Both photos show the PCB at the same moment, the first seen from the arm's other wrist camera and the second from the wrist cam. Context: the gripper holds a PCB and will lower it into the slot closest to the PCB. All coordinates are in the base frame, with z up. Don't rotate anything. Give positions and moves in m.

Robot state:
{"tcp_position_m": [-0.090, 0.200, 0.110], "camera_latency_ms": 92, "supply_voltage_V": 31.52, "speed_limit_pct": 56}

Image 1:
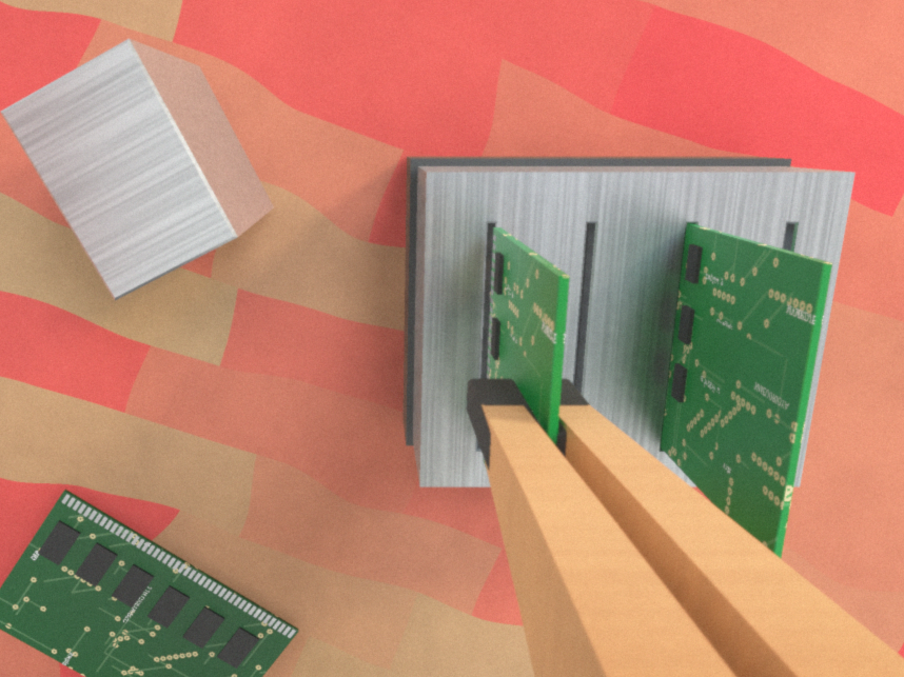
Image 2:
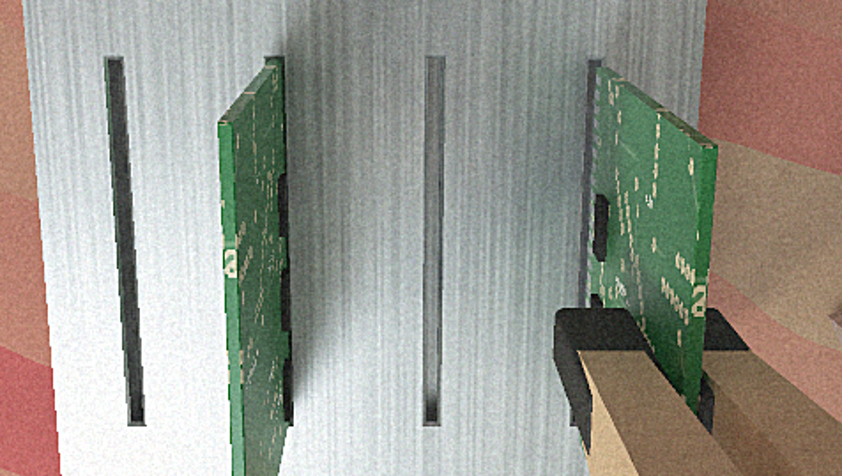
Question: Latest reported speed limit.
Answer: 56%
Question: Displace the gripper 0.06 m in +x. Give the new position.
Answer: [-0.030, 0.200, 0.110]
